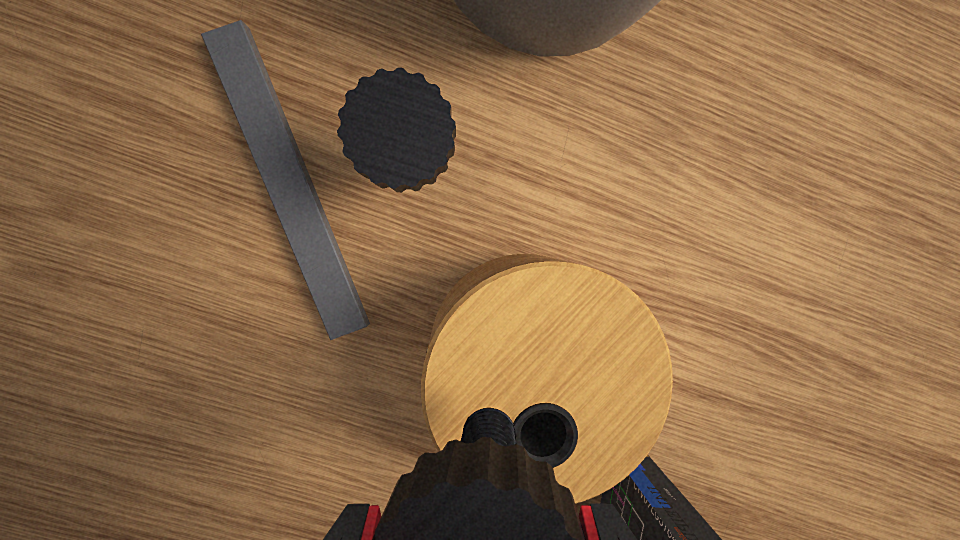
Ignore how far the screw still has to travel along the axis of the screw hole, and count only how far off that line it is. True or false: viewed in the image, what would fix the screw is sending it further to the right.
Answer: True
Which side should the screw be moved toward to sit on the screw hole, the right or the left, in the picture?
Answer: right
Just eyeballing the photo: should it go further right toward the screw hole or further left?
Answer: It should go further right.
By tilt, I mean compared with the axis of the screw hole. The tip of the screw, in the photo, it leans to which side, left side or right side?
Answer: right
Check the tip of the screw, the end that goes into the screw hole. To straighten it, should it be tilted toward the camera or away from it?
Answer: Toward the camera
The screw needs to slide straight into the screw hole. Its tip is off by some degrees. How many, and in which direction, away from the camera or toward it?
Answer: 4 degrees, away from the camera.
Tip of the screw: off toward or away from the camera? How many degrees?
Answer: Away, 4°
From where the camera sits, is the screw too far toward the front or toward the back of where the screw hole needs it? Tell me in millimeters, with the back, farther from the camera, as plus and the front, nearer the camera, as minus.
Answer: -18.3 mm
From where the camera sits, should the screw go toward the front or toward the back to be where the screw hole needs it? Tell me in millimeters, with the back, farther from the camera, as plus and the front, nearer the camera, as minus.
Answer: +18.3 mm
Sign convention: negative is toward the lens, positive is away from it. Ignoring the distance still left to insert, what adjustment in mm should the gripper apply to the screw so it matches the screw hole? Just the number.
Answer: 18.3
